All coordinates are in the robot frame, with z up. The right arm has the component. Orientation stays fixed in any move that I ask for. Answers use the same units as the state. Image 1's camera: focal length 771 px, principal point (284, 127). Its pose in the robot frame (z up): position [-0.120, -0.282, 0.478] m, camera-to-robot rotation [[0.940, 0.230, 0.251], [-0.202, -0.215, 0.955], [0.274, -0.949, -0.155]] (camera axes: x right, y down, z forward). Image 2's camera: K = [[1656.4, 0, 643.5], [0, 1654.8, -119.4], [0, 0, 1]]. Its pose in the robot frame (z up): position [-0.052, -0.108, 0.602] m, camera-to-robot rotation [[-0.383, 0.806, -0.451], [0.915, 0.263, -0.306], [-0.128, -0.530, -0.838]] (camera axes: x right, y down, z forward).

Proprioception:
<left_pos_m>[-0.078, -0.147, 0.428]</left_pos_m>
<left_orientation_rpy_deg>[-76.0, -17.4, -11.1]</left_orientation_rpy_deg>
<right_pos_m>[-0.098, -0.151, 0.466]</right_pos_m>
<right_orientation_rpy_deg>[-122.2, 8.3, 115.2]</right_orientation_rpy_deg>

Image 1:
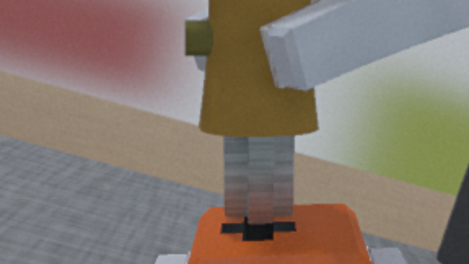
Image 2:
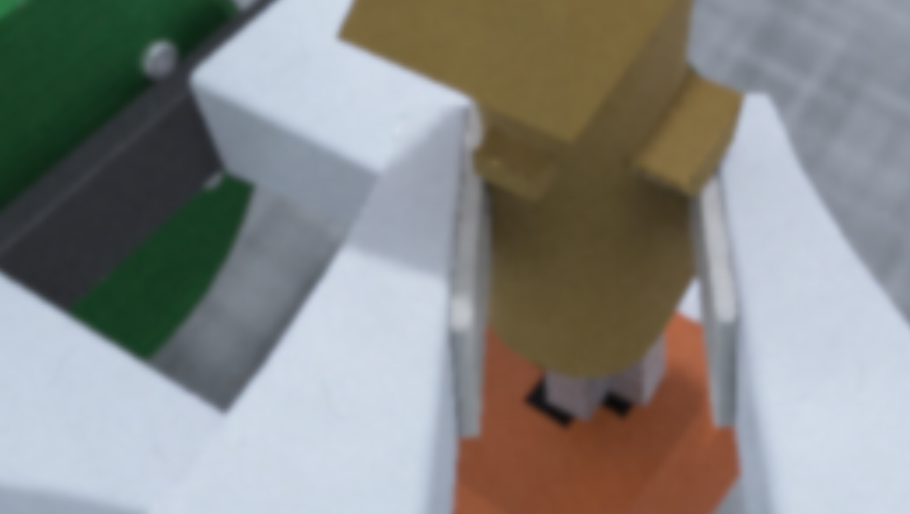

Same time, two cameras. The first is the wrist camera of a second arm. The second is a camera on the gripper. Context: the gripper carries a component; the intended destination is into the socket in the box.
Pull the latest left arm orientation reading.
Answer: [-76.0, -17.4, -11.1]
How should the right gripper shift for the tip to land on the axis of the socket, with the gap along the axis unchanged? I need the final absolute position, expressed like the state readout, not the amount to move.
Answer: [-0.098, -0.153, 0.466]
